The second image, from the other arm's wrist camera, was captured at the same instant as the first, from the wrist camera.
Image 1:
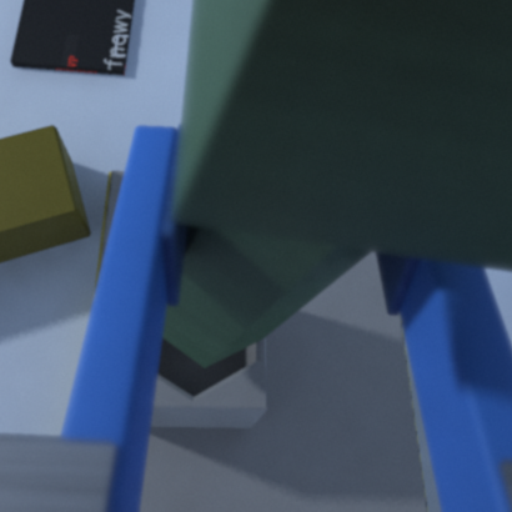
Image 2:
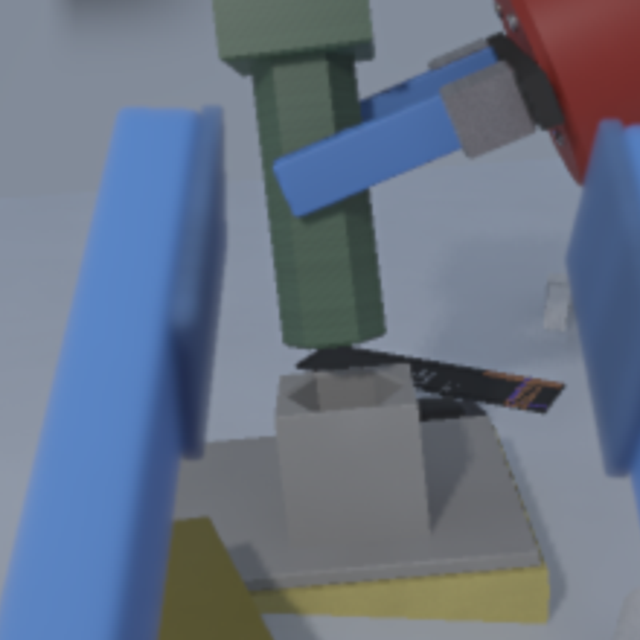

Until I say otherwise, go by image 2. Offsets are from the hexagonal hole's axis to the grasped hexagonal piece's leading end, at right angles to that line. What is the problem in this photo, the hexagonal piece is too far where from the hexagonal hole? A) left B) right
A
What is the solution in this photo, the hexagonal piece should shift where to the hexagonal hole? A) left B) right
B
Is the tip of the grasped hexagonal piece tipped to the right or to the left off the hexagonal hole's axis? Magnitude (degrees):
0.4° right
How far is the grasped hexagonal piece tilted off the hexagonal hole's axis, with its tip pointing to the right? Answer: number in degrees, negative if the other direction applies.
+0.4
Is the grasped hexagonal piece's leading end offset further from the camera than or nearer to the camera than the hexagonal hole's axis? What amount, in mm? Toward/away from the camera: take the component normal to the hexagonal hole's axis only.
2.1 mm further
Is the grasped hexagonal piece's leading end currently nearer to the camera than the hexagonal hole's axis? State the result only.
no
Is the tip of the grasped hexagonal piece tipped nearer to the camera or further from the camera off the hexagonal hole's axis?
nearer
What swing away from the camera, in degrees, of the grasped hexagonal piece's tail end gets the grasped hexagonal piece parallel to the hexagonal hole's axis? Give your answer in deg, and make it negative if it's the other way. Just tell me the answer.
-11.0
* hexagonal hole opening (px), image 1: [196, 323]
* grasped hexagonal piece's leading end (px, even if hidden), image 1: [207, 301]
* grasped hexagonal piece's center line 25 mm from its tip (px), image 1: [237, 261]
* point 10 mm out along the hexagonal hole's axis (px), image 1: [197, 311]
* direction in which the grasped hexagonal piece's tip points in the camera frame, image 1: [-0.25, 0.48, 0.84]
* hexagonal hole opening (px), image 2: [344, 388]
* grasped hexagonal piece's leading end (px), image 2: [335, 342]
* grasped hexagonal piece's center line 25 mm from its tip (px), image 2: [324, 254]
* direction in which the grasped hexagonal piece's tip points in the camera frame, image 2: [0.12, 0.99, 0.00]
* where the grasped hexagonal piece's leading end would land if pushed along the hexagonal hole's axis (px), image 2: [340, 386]
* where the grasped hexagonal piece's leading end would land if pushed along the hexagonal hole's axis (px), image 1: [205, 317]
